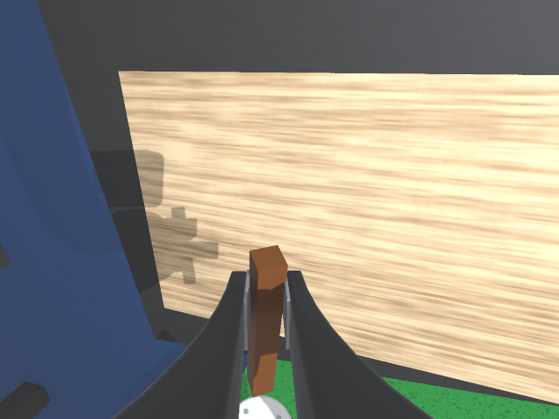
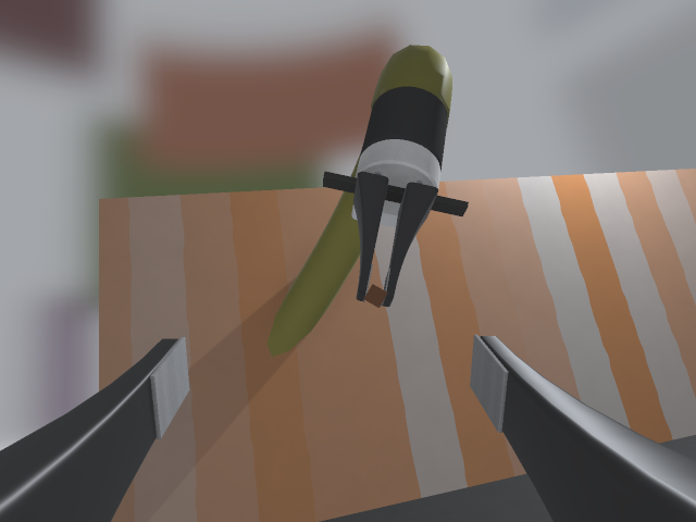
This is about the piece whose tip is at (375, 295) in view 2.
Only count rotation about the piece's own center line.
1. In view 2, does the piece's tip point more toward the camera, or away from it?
toward
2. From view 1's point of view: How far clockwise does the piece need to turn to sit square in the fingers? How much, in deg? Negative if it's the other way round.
+18
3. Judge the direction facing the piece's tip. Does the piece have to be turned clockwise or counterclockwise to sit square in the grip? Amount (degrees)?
counterclockwise, 18 degrees
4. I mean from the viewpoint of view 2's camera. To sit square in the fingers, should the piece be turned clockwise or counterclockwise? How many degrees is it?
counterclockwise, 18 degrees
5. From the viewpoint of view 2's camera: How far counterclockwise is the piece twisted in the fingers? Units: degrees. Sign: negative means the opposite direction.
-18
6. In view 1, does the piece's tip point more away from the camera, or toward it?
away
